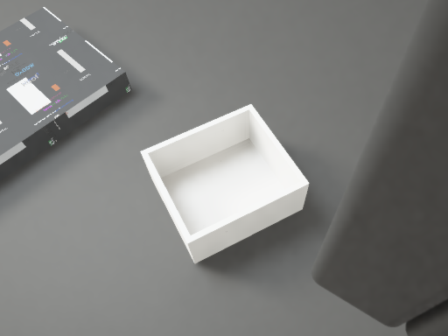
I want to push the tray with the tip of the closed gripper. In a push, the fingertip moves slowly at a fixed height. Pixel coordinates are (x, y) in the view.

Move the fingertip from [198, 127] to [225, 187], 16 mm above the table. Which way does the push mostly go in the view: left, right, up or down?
down

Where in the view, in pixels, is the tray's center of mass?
[224, 184]

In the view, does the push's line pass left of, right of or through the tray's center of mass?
Through it

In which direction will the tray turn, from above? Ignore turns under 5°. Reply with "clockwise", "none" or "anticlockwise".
none
